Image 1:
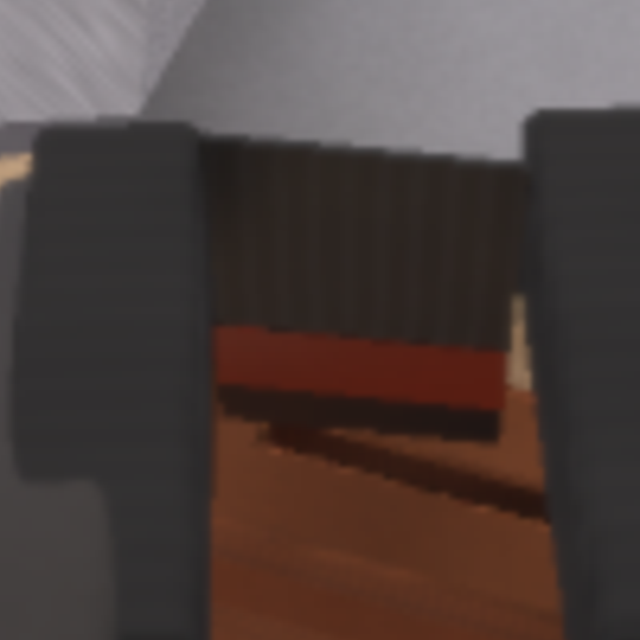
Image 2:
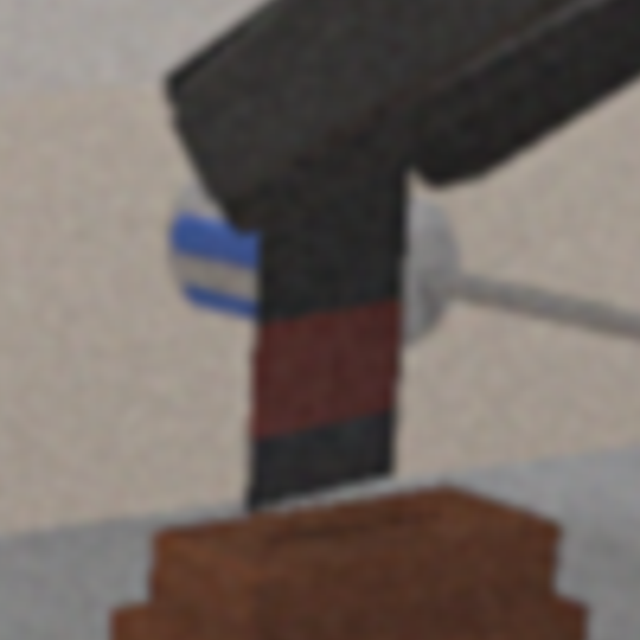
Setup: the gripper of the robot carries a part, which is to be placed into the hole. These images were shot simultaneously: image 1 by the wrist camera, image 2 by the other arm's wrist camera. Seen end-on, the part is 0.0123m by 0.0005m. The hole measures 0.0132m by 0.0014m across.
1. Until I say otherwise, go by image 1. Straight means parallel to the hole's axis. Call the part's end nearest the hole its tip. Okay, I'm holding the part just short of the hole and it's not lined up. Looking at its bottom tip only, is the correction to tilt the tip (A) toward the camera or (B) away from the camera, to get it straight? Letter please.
B
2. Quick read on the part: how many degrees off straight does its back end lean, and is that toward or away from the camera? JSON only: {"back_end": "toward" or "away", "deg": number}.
{"back_end": "away", "deg": 2}
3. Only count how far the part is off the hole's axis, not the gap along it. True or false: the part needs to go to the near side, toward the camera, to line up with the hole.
True
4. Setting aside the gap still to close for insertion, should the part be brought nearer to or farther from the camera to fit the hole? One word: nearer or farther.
nearer
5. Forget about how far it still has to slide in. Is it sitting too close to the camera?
No
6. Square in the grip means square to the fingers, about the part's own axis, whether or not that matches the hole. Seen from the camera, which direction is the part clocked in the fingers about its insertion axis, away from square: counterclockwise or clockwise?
clockwise
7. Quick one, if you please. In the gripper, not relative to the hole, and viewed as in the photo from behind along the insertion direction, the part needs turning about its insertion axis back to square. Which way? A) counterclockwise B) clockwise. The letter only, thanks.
A
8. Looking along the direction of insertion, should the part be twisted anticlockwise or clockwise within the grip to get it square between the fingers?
anticlockwise
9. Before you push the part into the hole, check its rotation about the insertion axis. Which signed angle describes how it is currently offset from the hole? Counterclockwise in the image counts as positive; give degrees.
+11°
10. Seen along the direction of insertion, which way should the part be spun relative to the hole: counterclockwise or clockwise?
It should be spun clockwise.
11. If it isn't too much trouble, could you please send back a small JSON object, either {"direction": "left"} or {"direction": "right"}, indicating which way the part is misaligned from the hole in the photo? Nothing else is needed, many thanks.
{"direction": "left"}
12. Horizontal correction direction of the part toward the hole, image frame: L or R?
R
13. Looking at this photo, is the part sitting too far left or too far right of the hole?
It's sitting too far left.
